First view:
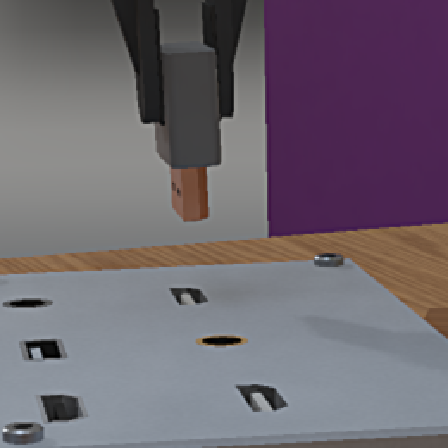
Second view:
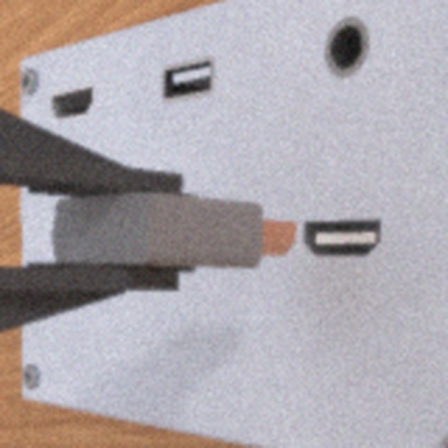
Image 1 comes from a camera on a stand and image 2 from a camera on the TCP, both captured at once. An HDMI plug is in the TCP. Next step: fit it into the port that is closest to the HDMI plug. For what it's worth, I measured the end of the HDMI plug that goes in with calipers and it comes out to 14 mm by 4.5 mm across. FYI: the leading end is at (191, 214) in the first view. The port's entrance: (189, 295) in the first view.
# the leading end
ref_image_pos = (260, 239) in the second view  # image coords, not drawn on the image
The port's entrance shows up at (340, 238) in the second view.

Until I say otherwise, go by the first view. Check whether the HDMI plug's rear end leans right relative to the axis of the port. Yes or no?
No

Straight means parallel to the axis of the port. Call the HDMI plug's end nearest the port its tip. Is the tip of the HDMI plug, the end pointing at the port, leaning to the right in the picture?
Yes

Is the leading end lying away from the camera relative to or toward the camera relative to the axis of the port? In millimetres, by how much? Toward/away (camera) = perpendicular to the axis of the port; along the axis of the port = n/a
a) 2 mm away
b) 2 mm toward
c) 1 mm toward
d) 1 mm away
b
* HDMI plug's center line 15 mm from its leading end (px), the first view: (186, 123)
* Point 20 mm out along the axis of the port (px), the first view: (186, 175)
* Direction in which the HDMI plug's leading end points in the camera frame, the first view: [0.06, 0.99, 0.13]
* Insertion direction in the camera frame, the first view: [0.03, 0.99, 0.13]
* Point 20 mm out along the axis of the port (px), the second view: (238, 236)
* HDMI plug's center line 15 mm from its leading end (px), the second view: (176, 234)
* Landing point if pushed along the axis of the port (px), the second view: (329, 241)
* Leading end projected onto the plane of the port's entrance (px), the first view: (193, 298)
